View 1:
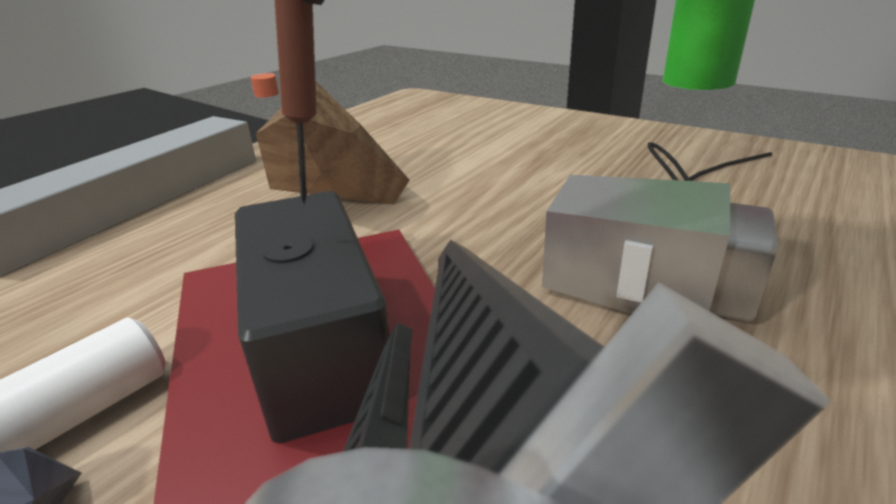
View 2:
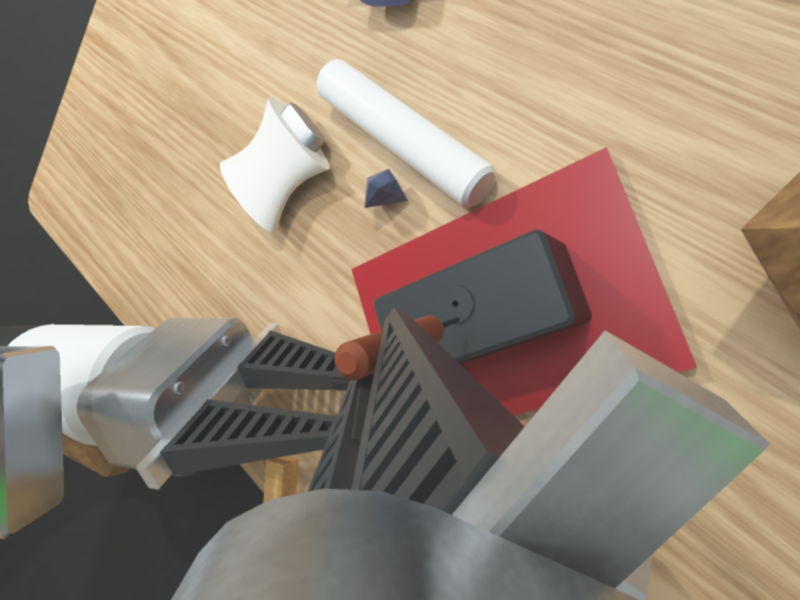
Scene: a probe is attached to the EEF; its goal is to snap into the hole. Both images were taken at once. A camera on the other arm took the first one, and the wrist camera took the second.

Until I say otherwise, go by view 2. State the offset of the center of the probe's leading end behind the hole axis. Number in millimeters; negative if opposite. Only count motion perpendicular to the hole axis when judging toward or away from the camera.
-6.3
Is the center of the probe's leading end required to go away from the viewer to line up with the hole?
yes
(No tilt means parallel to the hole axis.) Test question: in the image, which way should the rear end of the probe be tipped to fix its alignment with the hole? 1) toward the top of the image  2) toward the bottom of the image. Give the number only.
1
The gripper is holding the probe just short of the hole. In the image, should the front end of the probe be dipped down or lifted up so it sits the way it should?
down
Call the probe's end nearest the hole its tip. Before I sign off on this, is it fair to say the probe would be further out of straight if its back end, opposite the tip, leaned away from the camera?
No
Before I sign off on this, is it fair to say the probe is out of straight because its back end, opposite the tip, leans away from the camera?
No
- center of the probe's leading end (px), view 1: [304, 204]
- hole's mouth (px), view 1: [287, 247]
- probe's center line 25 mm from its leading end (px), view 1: [299, 118]
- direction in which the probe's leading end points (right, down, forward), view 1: [-0.08, 0.88, 0.47]
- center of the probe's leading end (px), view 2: [459, 318]
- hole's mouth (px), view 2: [455, 304]
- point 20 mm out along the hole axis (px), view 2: [431, 303]
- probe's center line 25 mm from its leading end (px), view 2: [432, 329]
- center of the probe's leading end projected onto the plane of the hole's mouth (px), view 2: [470, 318]
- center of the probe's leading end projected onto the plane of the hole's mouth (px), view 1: [310, 235]
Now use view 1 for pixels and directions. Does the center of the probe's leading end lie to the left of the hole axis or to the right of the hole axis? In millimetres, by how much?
7.0 mm right
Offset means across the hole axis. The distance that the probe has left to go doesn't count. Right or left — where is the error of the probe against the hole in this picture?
Right
